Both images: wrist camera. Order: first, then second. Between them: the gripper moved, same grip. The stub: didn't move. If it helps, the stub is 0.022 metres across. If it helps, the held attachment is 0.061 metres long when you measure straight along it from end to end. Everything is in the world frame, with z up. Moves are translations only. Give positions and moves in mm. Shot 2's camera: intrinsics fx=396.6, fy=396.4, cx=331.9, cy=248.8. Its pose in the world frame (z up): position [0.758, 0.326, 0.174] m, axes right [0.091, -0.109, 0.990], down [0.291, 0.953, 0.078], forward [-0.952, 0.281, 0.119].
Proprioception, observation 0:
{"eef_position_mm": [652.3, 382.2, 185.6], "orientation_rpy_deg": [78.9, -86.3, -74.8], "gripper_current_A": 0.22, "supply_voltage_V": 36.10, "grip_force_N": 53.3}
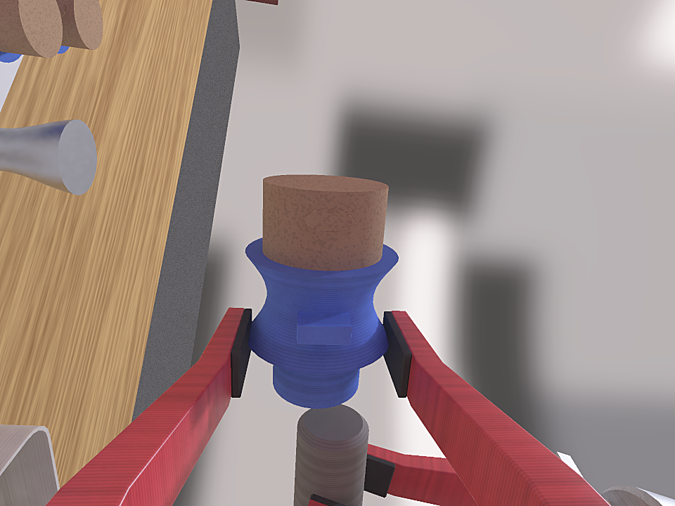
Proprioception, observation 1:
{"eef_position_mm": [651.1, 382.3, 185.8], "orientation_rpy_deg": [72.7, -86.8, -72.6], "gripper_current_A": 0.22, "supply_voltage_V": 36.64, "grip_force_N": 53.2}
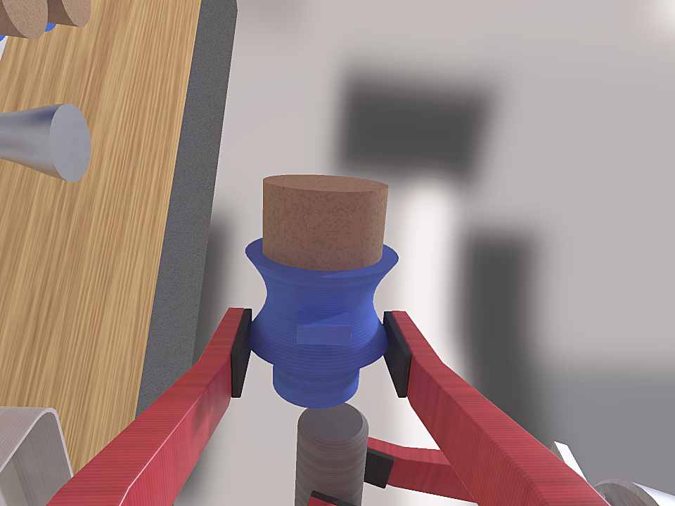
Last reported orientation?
[72.7, -86.8, -72.6]
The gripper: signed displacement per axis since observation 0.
[-1.2, 0.1, 0.2]
